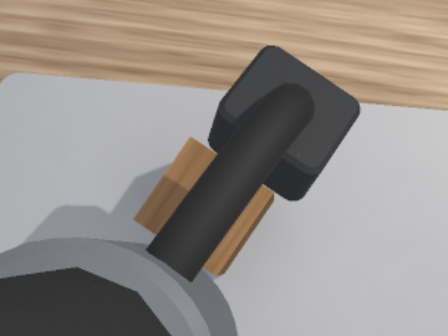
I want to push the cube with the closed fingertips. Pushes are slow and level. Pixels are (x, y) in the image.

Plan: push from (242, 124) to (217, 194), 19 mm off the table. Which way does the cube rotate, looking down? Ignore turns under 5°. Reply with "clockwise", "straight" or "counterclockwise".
straight
